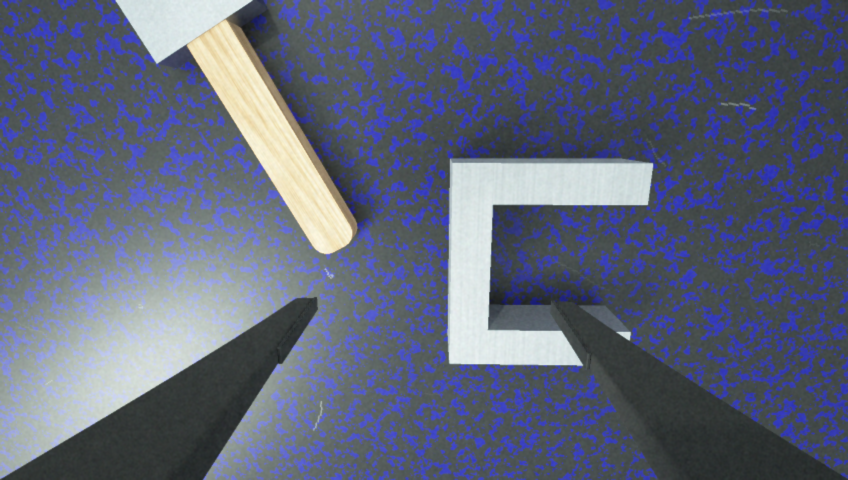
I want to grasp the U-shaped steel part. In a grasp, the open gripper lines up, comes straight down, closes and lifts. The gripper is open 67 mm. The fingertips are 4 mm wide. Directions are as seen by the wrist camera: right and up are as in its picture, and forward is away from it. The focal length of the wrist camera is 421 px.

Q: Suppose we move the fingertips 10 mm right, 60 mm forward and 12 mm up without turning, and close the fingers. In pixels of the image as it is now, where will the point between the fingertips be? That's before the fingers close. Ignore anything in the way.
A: (453, 255)

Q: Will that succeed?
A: Yes
